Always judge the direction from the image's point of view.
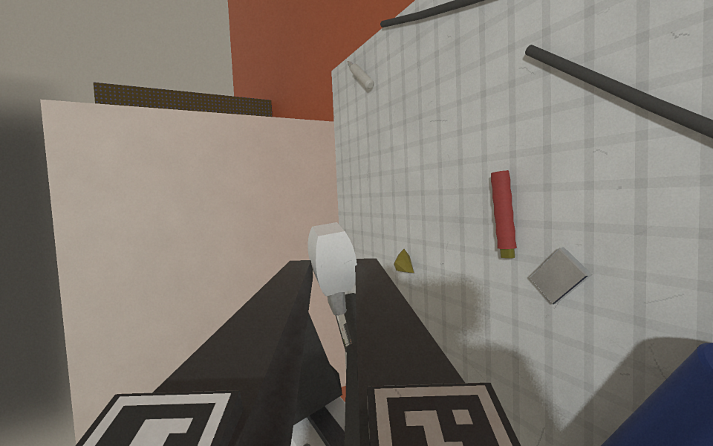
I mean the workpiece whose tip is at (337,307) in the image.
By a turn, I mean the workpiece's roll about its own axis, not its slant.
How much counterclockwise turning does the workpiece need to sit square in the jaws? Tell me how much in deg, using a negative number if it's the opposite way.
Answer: -16.6
